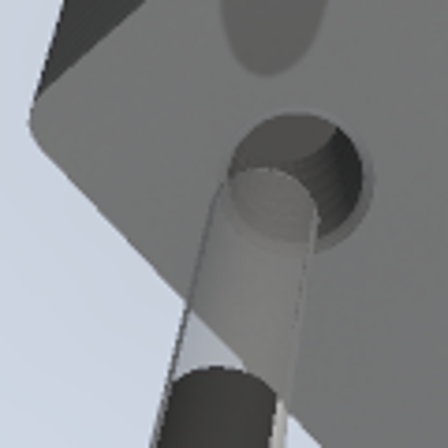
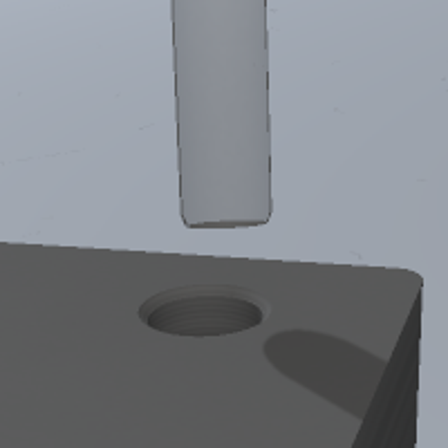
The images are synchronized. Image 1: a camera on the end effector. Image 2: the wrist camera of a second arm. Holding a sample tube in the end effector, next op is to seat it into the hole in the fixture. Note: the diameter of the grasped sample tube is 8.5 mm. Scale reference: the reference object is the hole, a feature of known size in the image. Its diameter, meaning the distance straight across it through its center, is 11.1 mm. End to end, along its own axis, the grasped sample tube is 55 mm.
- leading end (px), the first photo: (264, 211)
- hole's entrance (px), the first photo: (296, 181)
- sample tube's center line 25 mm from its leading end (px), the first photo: (227, 397)
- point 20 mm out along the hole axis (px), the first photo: (309, 263)
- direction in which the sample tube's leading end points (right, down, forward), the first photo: [0.13, -0.55, 0.82]
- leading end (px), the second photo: (226, 224)
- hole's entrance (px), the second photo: (204, 309)
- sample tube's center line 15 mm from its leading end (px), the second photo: (220, 55)
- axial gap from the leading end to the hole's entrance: 0.77 cm
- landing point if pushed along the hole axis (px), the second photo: (228, 302)
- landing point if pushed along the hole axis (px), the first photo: (261, 182)

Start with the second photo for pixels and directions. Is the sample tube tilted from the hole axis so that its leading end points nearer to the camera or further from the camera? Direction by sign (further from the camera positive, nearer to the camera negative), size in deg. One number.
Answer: -14

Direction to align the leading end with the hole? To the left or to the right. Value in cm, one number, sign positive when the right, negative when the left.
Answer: -0.23

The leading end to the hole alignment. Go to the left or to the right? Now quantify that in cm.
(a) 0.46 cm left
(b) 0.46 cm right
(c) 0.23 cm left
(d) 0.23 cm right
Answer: c

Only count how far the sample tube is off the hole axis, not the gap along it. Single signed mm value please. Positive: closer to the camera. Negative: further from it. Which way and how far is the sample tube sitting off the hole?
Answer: -1.5

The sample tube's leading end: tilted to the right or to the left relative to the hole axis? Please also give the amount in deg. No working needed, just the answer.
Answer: 0°

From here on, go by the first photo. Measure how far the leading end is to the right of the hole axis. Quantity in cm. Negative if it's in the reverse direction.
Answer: -0.28

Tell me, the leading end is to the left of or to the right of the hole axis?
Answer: left
